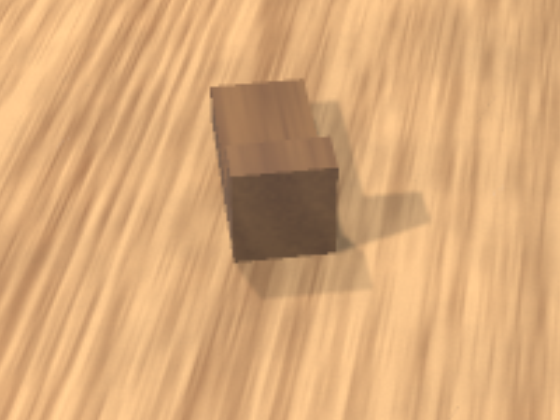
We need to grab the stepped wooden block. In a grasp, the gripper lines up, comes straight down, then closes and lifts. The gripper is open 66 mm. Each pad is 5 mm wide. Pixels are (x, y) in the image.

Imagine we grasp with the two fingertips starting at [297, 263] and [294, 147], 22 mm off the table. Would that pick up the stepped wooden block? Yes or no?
Yes
